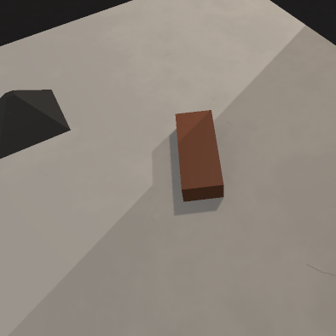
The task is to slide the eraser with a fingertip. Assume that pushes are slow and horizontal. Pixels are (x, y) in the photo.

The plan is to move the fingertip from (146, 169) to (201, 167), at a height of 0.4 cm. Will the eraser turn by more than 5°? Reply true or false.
true

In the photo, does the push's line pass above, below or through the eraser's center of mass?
Below it

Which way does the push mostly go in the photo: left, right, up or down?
right
